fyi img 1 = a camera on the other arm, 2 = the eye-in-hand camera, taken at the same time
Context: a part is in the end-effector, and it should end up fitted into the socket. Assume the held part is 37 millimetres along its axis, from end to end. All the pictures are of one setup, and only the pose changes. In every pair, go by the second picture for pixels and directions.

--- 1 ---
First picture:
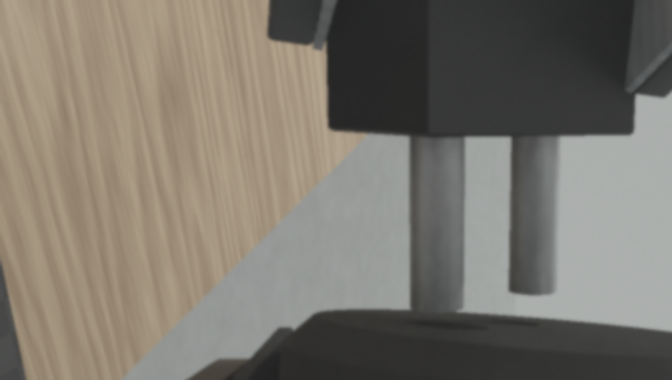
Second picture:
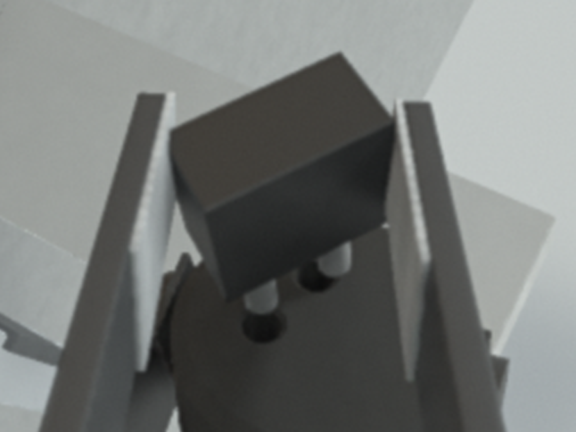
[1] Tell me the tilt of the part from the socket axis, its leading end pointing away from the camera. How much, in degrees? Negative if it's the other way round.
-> 8
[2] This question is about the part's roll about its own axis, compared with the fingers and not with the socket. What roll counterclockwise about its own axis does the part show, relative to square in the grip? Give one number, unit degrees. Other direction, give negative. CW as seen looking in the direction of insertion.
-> 29
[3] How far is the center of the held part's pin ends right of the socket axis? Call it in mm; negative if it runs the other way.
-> 1.2
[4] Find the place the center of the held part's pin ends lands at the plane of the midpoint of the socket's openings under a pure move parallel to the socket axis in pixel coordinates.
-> (297, 289)

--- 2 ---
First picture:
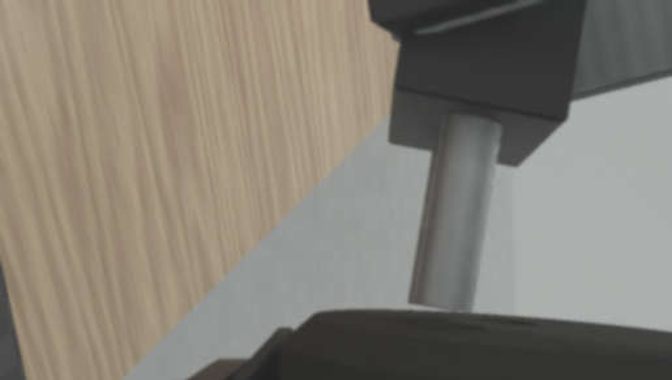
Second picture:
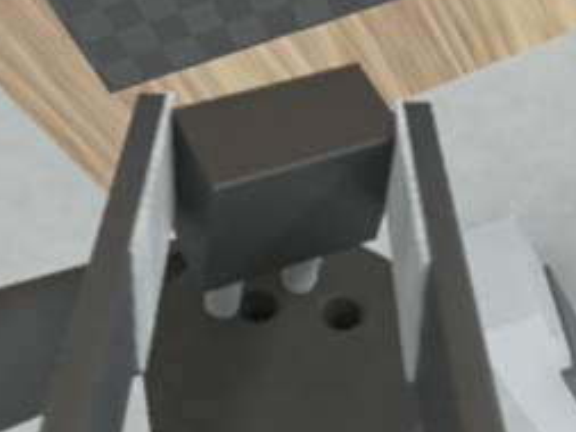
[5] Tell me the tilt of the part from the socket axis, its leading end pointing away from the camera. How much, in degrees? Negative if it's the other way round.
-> 3
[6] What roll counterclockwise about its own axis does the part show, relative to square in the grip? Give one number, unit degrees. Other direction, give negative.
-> 26
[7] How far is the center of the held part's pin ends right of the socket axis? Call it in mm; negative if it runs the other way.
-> -5.7
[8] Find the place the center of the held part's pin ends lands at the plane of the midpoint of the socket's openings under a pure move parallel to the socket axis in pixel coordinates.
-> (260, 296)

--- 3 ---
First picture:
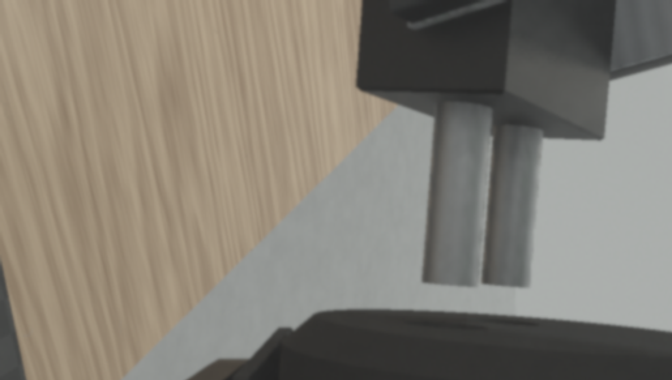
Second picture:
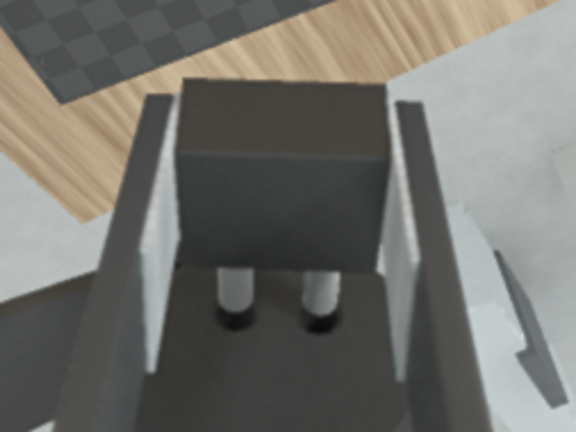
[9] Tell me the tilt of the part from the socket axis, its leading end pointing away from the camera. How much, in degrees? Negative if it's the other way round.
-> 0
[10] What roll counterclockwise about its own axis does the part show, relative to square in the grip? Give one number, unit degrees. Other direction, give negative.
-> 0
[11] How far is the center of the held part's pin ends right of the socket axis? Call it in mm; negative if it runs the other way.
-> 0.0
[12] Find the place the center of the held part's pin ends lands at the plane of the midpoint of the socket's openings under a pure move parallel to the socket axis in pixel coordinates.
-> (277, 313)

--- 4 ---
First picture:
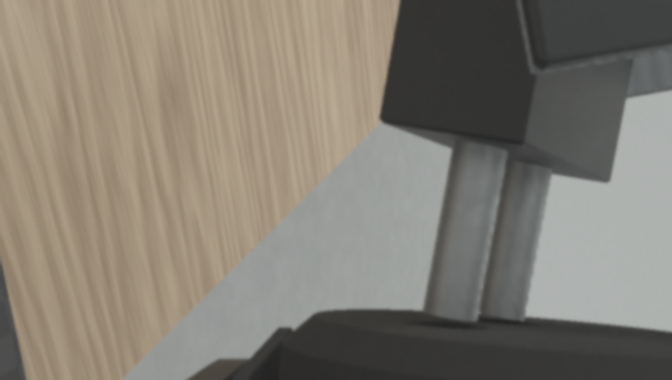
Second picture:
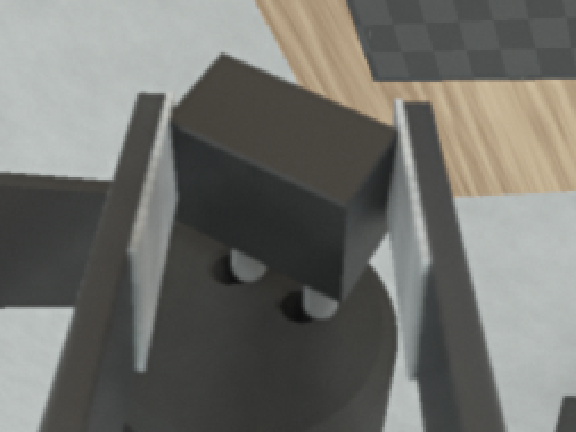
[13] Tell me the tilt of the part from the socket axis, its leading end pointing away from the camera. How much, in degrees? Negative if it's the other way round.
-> 6
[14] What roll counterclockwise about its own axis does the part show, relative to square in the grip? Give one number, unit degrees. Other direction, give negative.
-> -30
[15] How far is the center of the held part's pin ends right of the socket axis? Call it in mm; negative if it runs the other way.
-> 2.7
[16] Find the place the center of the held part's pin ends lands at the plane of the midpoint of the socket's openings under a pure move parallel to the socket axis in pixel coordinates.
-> (284, 287)
